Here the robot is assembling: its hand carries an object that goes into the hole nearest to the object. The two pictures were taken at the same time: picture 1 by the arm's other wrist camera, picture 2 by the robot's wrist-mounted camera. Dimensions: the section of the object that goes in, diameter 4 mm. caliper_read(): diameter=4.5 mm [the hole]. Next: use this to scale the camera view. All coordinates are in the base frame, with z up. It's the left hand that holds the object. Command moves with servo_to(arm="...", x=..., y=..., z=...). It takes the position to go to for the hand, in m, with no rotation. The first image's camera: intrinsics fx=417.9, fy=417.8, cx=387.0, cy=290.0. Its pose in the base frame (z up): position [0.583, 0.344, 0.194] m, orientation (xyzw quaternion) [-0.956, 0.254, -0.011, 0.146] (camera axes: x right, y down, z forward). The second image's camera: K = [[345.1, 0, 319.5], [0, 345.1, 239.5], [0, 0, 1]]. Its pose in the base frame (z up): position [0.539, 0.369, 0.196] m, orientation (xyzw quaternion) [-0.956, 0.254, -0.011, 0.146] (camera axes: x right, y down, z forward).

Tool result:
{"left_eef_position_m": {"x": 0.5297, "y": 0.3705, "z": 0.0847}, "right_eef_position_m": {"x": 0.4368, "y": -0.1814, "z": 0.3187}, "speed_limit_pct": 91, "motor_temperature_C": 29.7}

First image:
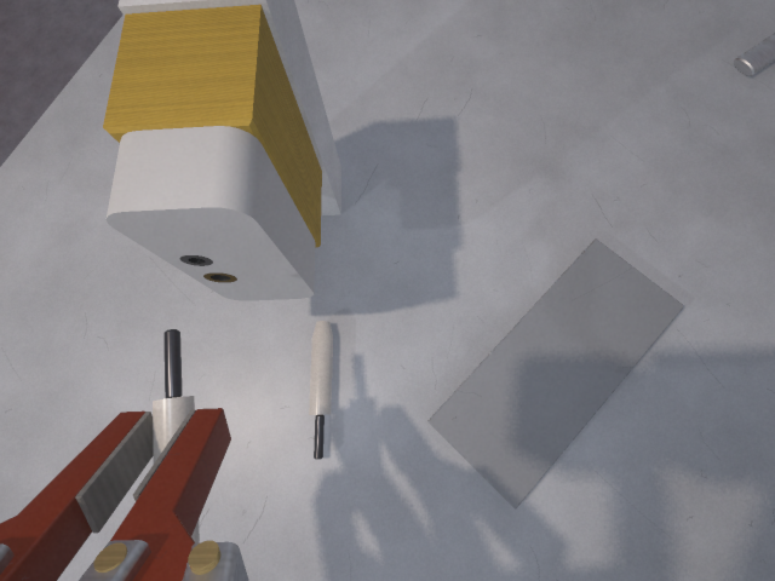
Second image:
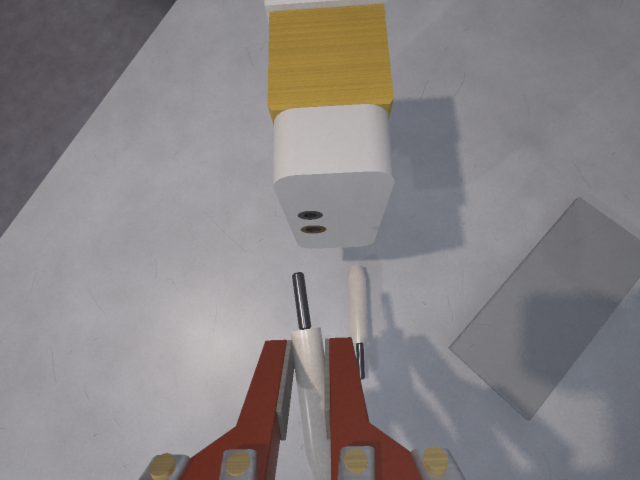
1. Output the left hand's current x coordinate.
0.5297 m
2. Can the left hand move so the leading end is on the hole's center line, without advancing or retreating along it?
servo_to(arm="left", x=0.5336, y=0.3684, z=0.0844)
